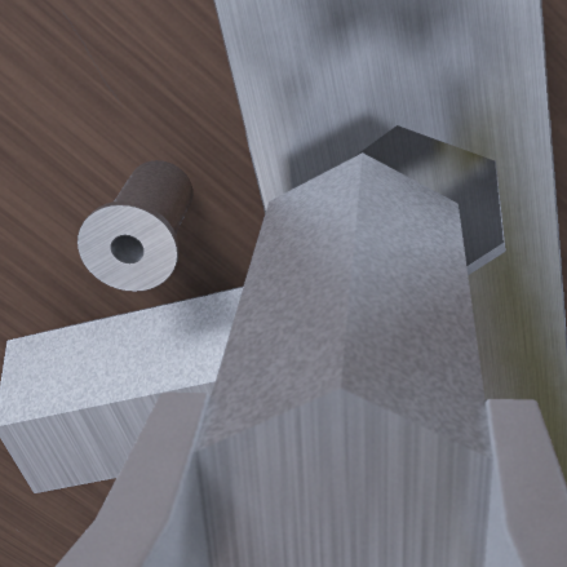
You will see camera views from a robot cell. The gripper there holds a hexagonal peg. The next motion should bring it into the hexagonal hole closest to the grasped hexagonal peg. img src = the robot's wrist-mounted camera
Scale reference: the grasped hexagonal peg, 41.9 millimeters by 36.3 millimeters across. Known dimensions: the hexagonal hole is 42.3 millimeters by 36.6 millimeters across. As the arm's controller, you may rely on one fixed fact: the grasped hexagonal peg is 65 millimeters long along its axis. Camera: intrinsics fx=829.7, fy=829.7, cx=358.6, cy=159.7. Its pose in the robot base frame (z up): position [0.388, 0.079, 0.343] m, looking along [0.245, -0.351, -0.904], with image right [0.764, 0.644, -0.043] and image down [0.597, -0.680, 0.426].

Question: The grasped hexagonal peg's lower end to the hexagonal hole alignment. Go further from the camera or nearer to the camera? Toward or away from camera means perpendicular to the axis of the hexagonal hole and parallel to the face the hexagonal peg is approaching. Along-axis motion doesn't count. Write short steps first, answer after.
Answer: Tip at (363, 249), hexagonal hole at (412, 218)
Gap along the axis ≈ 10.1 mm
Pushed straight in, it lands at (365, 224)
Its miss has a component of 6.7 px further from the camera
Scale that way ≈ 4.21 px/mm
Offset = 6.7 / 4.21 = 1.6 mm
Answer: nearer
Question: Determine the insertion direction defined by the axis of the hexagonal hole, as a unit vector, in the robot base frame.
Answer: [0.00, 0.00, -1.00]
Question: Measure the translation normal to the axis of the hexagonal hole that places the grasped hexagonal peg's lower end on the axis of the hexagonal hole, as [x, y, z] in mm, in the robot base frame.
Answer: [6.4, 7.4, 0.0]
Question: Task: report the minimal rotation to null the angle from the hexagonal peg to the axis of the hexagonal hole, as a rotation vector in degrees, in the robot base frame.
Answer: [0, 0, 0]
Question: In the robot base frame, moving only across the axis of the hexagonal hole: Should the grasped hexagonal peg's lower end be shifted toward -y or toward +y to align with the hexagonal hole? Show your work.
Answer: Move to the right ≈ 9.6 mm, along [0.77, 0.64, 0.00]
Move further from the camera ≈ -1.6 mm, along [0.64, -0.77, 0.00]
y: 9.6 × 0.64 + -1.6 × -0.77 = 7.4 mm
Answer: +y
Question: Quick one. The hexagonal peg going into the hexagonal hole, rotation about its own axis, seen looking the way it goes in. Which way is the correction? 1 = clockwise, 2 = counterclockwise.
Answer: 2
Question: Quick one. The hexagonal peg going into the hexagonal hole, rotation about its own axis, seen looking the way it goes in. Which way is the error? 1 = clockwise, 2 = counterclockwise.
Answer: 1
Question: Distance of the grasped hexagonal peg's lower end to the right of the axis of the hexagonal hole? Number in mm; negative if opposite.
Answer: -9.6
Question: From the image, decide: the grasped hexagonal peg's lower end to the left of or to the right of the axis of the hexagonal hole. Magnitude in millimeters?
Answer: 9.6 mm left
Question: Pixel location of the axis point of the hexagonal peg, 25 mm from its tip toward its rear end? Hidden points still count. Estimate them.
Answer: (357, 326)
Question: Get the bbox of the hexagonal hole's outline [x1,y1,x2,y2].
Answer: [318, 129, 504, 298]
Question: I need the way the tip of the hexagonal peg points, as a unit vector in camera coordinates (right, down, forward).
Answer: [0.04, -0.43, 0.90]
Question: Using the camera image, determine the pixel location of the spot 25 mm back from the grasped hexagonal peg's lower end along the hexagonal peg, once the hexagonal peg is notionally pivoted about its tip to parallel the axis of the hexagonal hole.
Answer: (357, 326)
